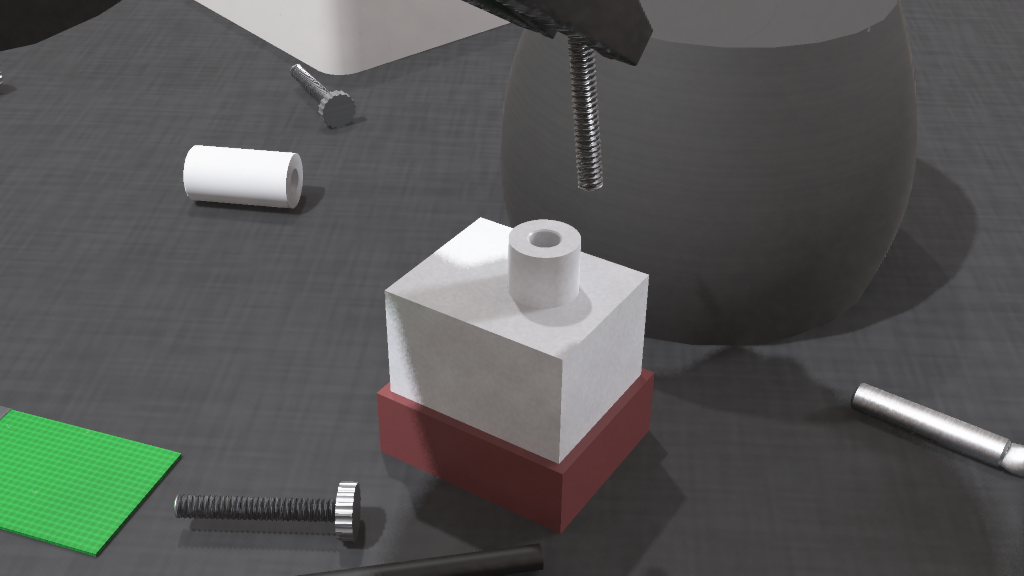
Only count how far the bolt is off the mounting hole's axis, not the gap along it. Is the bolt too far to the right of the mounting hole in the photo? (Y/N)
Y
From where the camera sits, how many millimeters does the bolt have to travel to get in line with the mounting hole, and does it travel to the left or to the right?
7 mm, to the left
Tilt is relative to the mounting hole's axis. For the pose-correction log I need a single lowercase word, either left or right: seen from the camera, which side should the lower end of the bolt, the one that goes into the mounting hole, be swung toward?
left
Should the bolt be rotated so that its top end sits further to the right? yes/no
yes
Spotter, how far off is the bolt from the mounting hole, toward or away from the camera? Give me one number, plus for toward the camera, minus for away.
+2 mm
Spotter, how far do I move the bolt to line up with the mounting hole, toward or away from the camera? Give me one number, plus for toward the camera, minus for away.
-2 mm
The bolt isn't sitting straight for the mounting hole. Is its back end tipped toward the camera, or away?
Away
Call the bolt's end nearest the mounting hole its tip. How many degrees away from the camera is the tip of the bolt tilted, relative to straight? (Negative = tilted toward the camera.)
-4.6°
